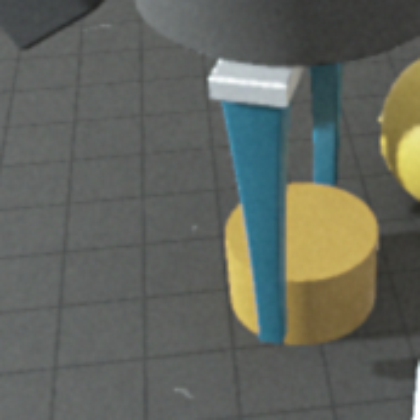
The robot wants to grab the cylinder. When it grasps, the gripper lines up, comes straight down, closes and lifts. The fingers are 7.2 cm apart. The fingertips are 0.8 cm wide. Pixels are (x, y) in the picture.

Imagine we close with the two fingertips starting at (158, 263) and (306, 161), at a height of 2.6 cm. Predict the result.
A finger catches its edge, and pushes it aside.
